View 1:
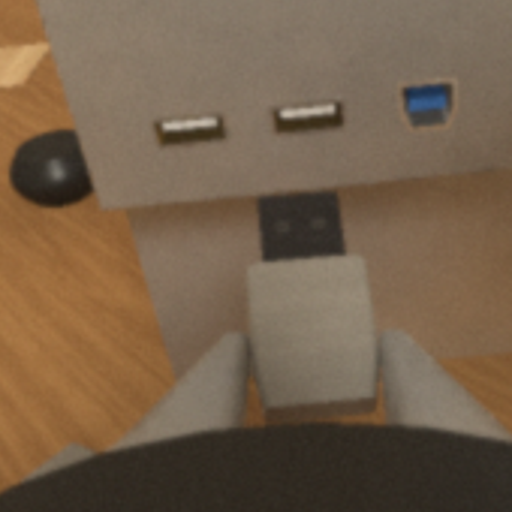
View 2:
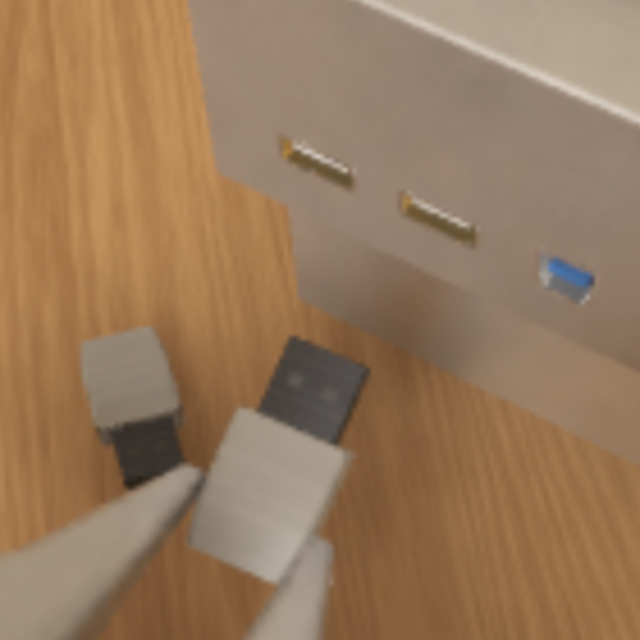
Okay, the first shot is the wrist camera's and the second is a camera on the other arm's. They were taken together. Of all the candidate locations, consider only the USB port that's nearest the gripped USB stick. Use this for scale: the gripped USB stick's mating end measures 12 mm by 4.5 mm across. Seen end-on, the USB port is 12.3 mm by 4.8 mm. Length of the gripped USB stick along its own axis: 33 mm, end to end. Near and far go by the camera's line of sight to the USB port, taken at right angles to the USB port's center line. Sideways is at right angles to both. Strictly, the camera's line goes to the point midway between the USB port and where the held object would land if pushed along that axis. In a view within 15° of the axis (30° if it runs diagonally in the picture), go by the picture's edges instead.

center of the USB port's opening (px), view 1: (308, 118)
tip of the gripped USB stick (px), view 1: (297, 200)
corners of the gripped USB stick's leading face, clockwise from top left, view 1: (256, 195), (337, 189), (336, 205), (257, 211)
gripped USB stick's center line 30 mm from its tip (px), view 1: (318, 390)
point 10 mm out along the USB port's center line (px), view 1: (307, 144)
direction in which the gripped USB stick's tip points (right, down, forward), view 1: [-0.11, -0.86, 0.49]
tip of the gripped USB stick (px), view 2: (331, 352)
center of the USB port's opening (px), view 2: (438, 220)
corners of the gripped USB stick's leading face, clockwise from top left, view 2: (290, 333), (368, 367), (372, 370), (296, 337)
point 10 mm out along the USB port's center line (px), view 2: (405, 267)
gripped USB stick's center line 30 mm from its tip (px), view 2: (246, 545)
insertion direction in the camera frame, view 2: [0.47, -0.76, 0.45]
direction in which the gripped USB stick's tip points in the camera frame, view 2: [0.40, -0.92, 0.02]
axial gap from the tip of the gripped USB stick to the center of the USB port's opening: 28.4 mm
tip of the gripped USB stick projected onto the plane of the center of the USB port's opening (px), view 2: (431, 215)
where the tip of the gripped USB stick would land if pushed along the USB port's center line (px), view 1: (300, 116)

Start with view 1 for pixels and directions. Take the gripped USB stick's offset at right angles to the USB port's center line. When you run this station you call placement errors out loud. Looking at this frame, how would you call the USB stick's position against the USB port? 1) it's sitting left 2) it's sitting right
1

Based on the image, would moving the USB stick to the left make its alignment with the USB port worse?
Yes

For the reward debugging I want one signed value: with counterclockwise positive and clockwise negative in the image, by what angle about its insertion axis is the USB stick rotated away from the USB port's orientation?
-6°

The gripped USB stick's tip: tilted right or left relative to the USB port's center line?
left

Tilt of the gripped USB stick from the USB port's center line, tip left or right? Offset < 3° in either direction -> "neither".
left

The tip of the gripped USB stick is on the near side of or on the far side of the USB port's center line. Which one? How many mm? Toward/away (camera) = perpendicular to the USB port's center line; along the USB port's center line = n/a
near side, 0.3 mm

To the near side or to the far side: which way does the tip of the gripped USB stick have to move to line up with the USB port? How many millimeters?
far side, 0.3 mm

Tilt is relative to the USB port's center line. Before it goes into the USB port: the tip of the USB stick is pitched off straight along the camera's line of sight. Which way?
Toward the lens

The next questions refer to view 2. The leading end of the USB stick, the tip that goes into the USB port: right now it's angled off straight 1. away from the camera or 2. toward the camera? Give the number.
2
